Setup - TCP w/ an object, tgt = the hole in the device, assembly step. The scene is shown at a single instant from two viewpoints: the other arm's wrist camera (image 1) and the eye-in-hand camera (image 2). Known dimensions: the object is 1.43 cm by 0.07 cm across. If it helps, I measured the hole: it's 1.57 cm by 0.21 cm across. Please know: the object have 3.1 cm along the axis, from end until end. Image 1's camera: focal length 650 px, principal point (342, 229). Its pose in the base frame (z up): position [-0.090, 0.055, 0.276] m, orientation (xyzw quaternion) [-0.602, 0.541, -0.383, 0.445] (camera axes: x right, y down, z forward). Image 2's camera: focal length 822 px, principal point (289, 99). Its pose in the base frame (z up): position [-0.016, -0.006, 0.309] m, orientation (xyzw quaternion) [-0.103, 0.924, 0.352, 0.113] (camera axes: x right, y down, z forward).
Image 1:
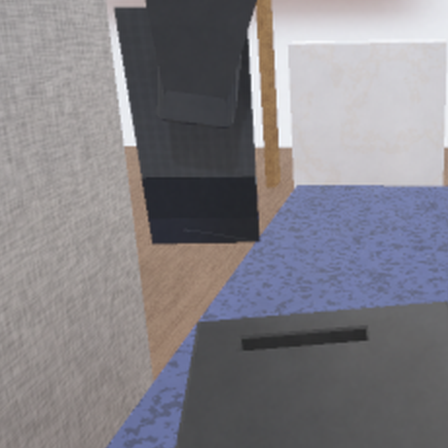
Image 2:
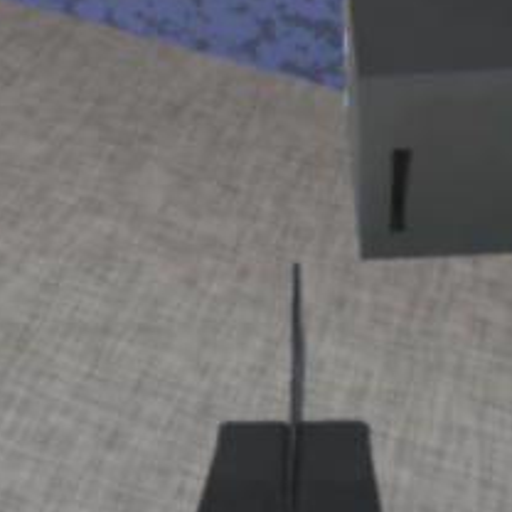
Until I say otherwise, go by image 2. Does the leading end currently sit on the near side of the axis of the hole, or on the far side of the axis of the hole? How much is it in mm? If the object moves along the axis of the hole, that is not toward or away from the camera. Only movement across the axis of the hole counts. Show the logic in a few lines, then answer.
Image 2: leading end at (299, 299), hole at (400, 194)
Image 1: leading end at (206, 241), hole at (303, 338)
Let g be the gap along the axis, d the offset away from image 2's camera, and s the offset to the right in image 2
s ≈ -13.7 mm
In image 2 it looks 11.7 mm out along the axis: 0.76 g + 0.64 d + 0.06 s = 11.7
In image 1 it looks -11.3 mm across the axis (right is positive): -1.0 d - 0.04 s = -11.3
Solving: g = 6.5 mm, d = 11.8 mm
Answer: 11.8 mm to the far side

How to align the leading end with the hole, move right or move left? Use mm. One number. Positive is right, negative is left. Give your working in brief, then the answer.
Leading end at (299, 299), hole at (400, 194)
Gap along the axis ≈ 6.3 mm
Pushed straight in, it lands at (298, 259)
Its miss has a component of 106.1 px left
Scale that way ≈ 7.74 px/mm
Offset = 106.1 / 7.74 = 13.7 mm
Answer: +13.7

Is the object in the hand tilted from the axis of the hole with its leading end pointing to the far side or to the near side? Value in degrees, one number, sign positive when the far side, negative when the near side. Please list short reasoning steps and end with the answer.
If it were straight, the object would be seen about 56° from end-on
It's seen about 52° from end-on
Its rear end leans 56 - 52 = 4° to the near side, so its leading end points to the far side
Answer: +4
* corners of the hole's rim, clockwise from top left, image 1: (240, 337), (365, 326), (367, 338), (239, 349)
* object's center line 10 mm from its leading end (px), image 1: (199, 176)
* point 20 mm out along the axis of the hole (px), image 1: (286, 202)
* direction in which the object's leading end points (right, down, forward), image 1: [-0.02, 0.84, 0.54]
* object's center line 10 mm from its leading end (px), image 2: (298, 367)
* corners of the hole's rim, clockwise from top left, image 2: (393, 151), (411, 150), (406, 233), (390, 234)
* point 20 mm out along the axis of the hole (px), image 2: (420, 337)
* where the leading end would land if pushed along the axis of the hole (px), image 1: (214, 278)
